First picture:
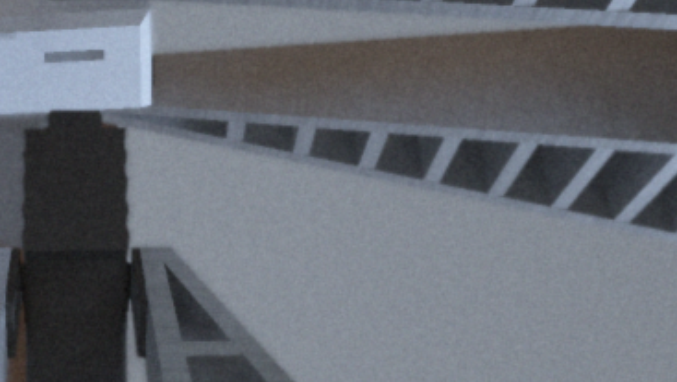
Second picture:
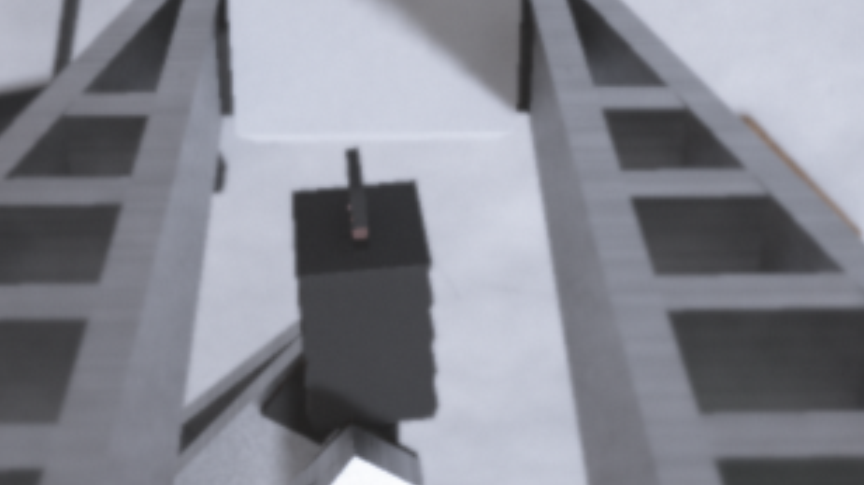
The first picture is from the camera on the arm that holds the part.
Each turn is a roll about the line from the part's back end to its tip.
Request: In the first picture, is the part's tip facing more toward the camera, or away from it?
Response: away
